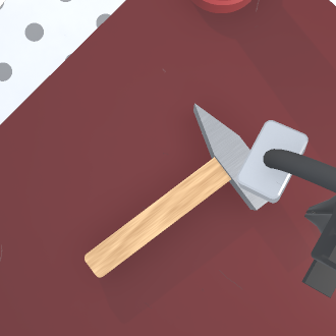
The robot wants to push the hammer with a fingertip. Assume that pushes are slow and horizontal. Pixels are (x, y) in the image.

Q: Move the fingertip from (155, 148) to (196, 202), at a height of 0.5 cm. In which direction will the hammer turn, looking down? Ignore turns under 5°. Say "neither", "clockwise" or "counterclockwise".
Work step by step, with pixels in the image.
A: In the image, it goes mostly down.
The center of mass is at (230, 167).
The push's line passes left of the center of mass.
Pushing down, left of the center of mass, turns it counterclockwise.
Answer: counterclockwise
